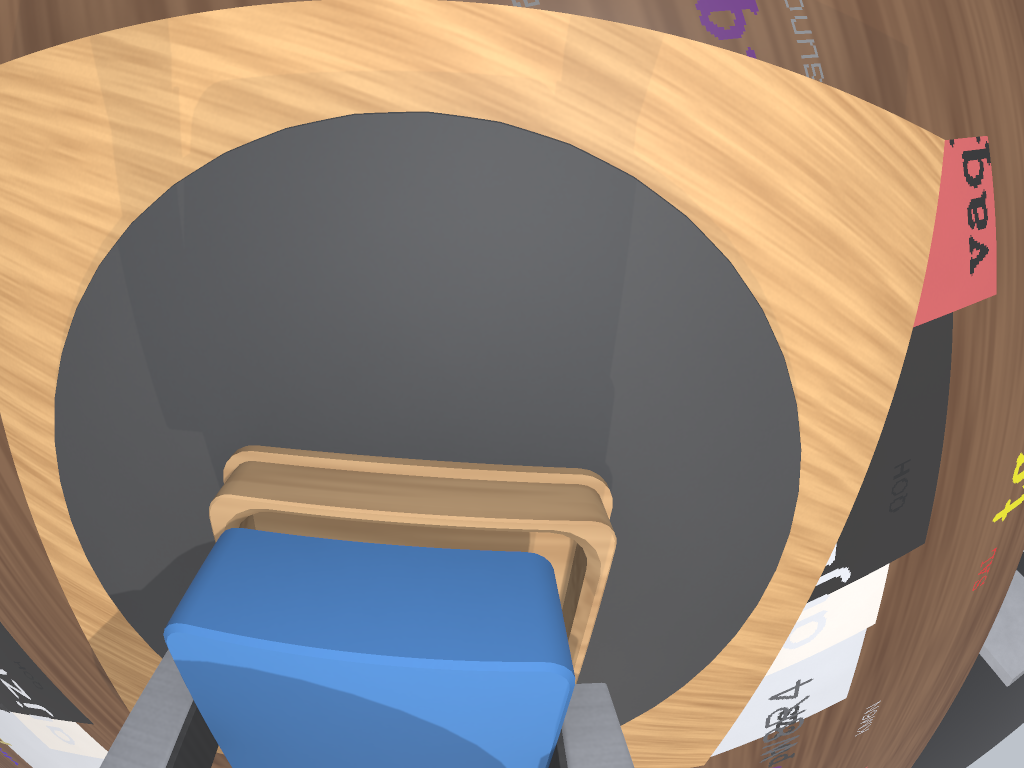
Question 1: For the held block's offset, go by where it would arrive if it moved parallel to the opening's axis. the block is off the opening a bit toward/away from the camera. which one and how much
toward, 2 mm
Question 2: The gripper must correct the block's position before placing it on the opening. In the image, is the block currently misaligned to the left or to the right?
To the left
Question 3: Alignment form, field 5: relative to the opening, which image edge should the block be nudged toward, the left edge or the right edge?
Right edge
